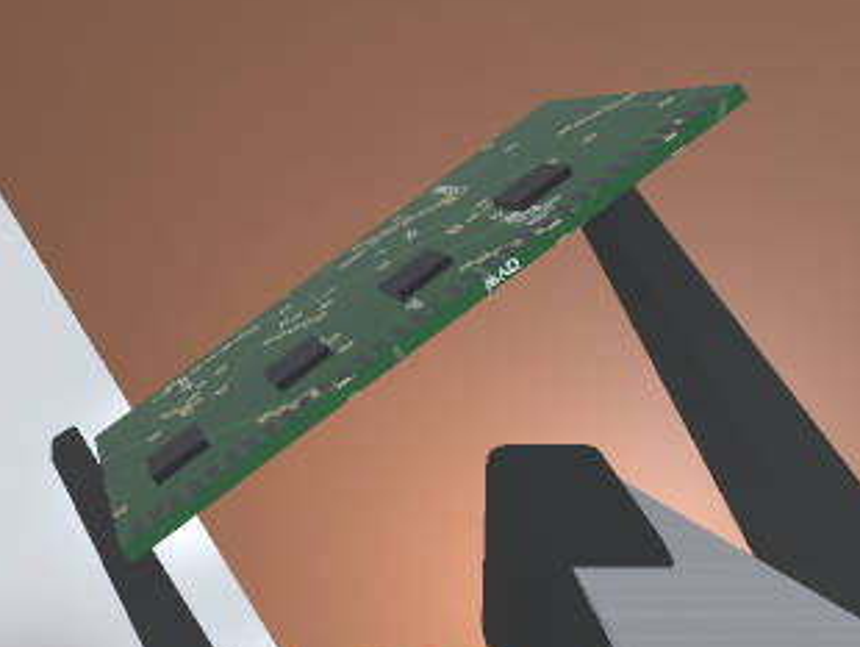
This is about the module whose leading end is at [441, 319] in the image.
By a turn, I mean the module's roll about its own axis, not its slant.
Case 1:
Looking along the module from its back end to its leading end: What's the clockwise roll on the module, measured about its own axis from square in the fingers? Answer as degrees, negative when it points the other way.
6.5
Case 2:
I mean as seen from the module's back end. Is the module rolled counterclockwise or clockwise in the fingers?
Clockwise
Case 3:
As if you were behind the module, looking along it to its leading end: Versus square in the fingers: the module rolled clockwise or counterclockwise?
Clockwise
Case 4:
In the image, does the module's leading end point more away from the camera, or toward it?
Toward
